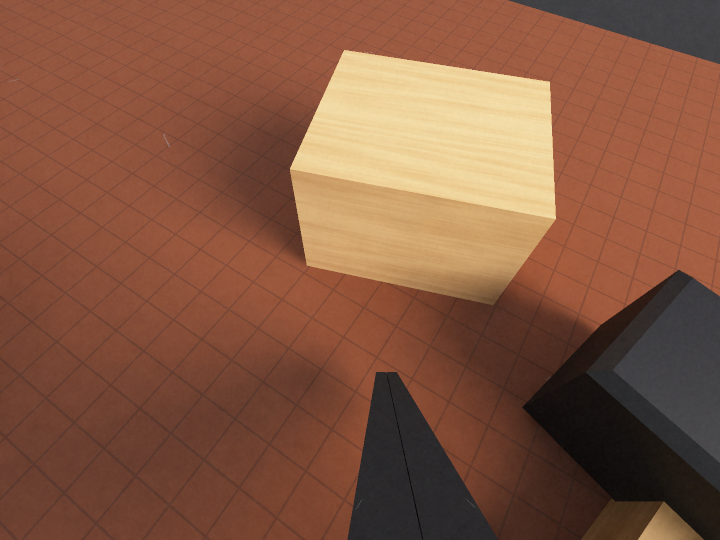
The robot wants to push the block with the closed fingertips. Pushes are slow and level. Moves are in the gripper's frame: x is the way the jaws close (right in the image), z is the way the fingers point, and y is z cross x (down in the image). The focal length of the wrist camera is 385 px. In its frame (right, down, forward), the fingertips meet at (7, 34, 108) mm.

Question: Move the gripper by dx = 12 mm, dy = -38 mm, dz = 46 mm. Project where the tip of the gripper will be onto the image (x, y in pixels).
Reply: (410, 223)

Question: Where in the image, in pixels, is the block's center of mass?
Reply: (420, 179)

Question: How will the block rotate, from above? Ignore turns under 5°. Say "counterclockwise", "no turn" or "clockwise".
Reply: no turn

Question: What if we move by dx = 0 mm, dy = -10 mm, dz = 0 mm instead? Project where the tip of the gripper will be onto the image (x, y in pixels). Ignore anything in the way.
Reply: (386, 359)
